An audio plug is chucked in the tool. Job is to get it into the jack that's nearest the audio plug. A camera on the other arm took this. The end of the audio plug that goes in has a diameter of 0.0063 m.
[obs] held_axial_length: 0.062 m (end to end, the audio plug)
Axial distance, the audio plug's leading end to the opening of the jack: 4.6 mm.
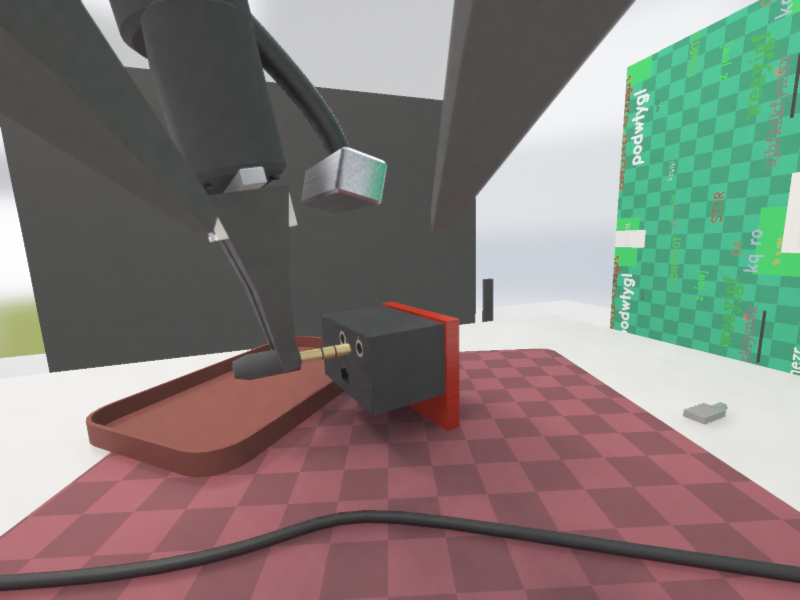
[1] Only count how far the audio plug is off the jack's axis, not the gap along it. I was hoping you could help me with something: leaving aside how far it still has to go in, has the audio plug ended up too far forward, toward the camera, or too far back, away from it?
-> back

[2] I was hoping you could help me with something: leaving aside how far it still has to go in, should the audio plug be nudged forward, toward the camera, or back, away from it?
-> forward

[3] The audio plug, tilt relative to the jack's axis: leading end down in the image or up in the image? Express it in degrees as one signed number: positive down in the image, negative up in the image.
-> 0
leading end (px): [349, 348]
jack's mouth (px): [359, 348]
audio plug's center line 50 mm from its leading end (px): [258, 365]
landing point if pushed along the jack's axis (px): [357, 347]
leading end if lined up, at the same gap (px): [352, 349]
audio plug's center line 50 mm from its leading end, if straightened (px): [259, 366]
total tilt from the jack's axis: 1°
